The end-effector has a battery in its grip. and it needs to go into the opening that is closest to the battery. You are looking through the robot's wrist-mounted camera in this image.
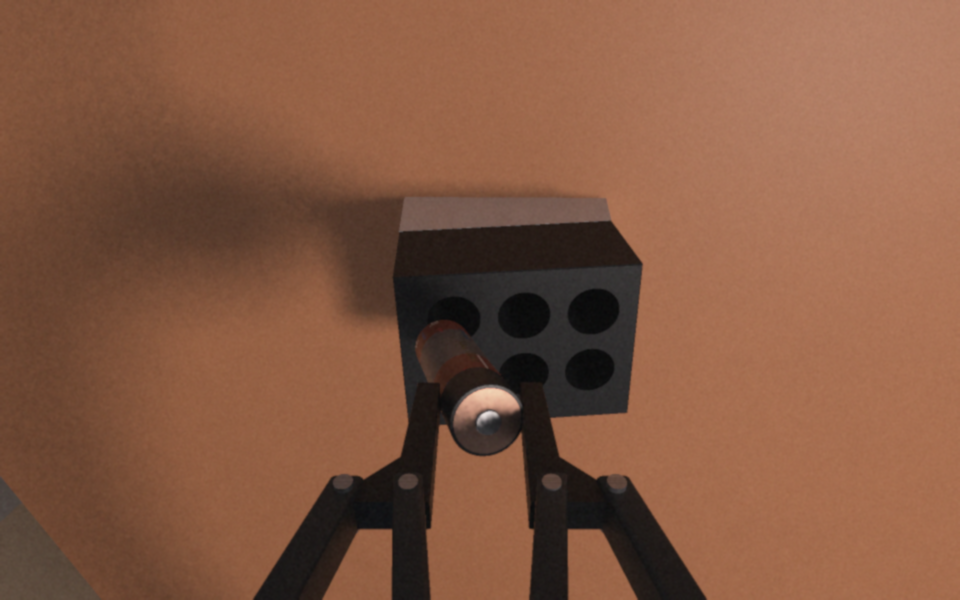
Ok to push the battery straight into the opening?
No. Swing the battery's back end 10.0° left and 14.5° farther from the camera, pivoting on its tip. Move the battery 5 mm right and 1 mm closer to the camera. Then guide it straight in.

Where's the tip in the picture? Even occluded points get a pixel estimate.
(442, 346)

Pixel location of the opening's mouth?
(454, 320)

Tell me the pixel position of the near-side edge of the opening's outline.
(453, 296)

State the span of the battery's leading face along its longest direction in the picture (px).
55 px

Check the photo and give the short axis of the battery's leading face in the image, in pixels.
52 px

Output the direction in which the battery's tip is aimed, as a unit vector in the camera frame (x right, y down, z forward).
[-0.23, -0.22, 0.95]

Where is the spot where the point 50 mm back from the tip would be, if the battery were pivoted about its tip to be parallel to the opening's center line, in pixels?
(444, 432)
